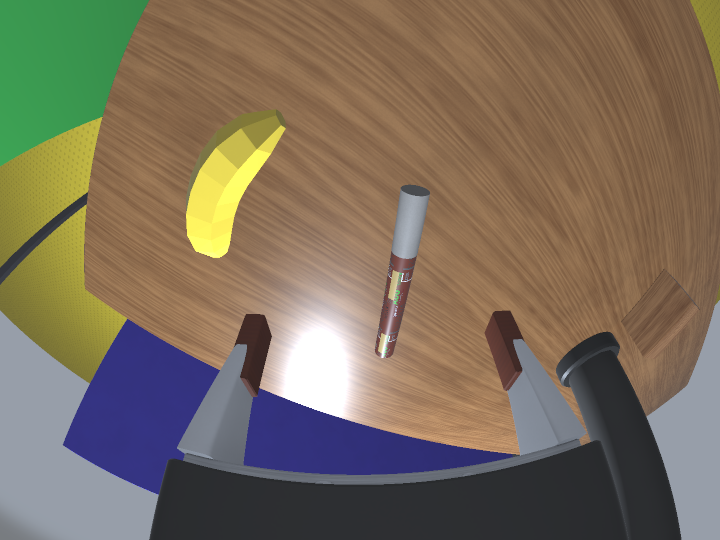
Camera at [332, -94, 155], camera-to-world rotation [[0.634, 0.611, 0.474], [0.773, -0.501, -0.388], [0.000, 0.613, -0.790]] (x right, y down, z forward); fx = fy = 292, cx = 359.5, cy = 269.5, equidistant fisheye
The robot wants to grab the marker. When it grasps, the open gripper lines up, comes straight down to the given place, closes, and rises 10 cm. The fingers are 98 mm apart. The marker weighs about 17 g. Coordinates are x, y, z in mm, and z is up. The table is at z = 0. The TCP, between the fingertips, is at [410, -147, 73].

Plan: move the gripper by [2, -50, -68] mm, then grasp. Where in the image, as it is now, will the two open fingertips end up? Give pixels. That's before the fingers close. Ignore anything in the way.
[250, 283] and [390, 283]

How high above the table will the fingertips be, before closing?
5 mm

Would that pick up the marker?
No

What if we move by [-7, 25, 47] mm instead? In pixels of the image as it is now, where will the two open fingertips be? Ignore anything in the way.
[267, 401] and [581, 378]

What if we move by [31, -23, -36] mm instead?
[297, 322] and [455, 320]
